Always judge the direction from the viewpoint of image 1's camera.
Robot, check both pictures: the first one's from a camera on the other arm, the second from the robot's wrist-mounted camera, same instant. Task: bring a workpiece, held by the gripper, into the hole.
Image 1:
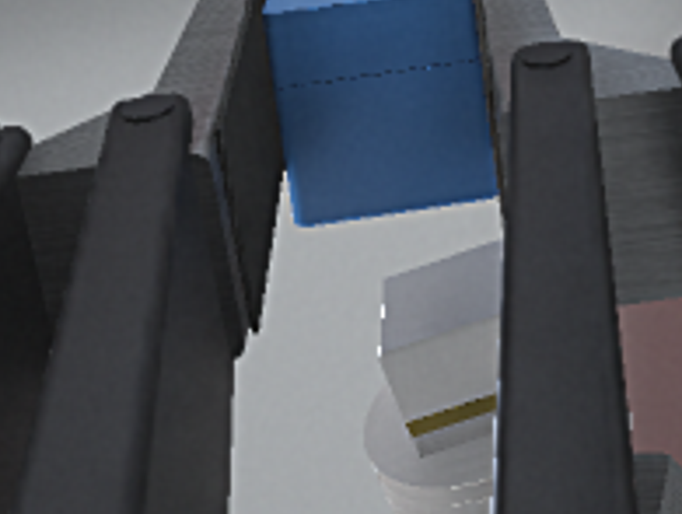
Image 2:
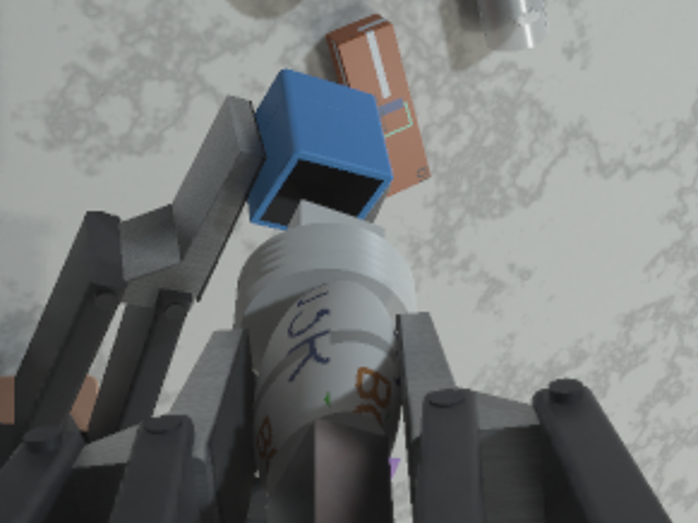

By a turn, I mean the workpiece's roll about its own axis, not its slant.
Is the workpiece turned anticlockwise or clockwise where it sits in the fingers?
anticlockwise

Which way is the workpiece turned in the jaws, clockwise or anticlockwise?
anticlockwise
